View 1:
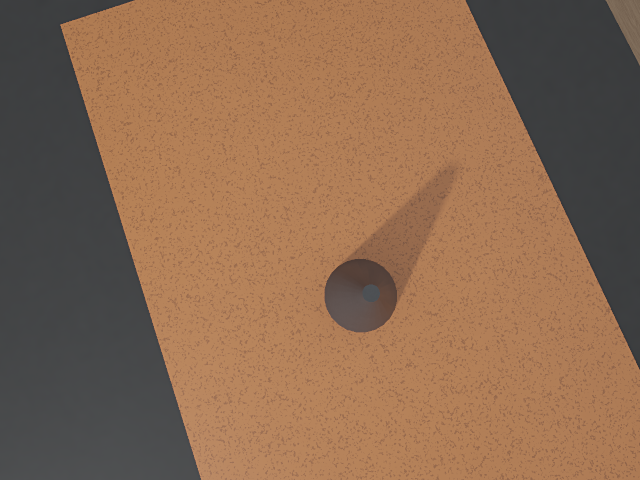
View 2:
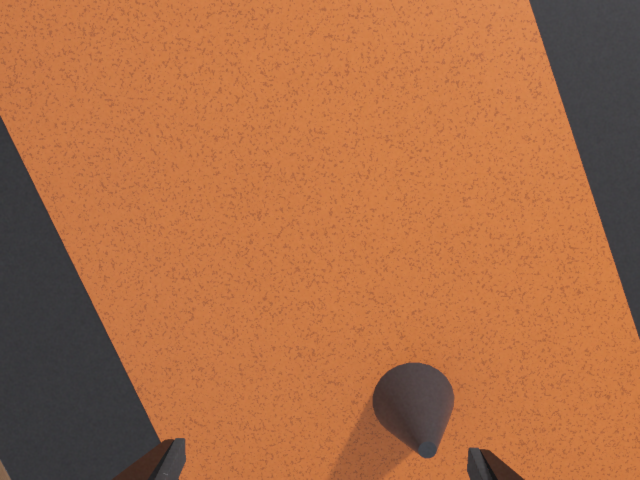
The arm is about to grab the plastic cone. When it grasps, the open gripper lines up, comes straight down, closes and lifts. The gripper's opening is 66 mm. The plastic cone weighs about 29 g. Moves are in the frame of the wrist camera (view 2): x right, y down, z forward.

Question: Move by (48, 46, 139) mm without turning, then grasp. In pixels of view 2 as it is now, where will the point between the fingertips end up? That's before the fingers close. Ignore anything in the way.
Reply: (424, 445)

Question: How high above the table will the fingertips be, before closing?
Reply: 46 mm

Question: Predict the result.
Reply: It's held firmly, and lifts cleanly.

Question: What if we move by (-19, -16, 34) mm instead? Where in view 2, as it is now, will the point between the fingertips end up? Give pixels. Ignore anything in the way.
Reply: (258, 356)

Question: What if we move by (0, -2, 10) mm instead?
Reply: (325, 433)

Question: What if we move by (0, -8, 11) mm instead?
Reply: (323, 408)

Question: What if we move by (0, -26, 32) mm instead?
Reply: (324, 324)
